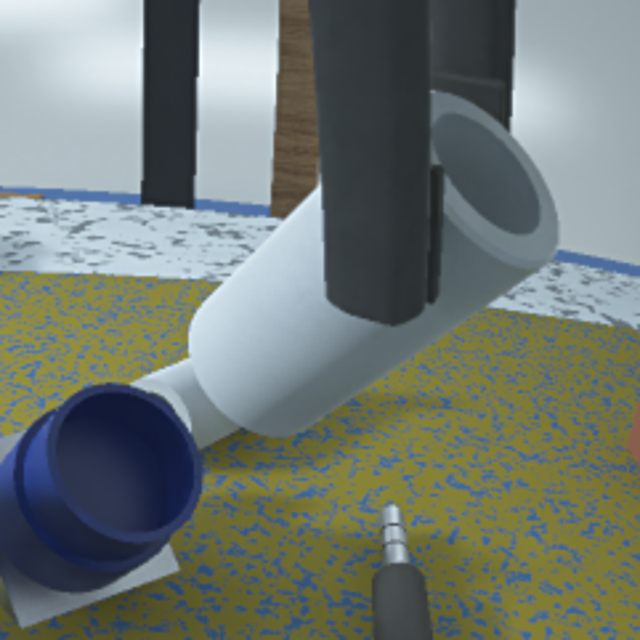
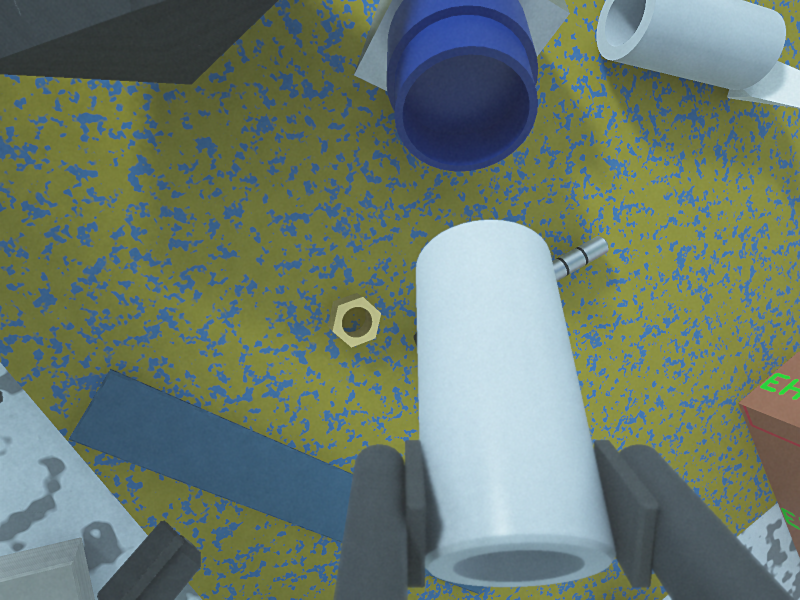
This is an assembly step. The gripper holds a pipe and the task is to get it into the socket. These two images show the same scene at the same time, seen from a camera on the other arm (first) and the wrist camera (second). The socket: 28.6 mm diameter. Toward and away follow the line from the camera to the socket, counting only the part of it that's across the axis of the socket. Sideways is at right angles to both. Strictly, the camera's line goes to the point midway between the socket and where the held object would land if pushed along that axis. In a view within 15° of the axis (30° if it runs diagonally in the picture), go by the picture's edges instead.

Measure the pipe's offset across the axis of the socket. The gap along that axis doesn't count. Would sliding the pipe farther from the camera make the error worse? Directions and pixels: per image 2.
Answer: Yes

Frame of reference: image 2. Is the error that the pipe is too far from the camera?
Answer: Yes

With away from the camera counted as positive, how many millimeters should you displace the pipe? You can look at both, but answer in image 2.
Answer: -2.0 mm
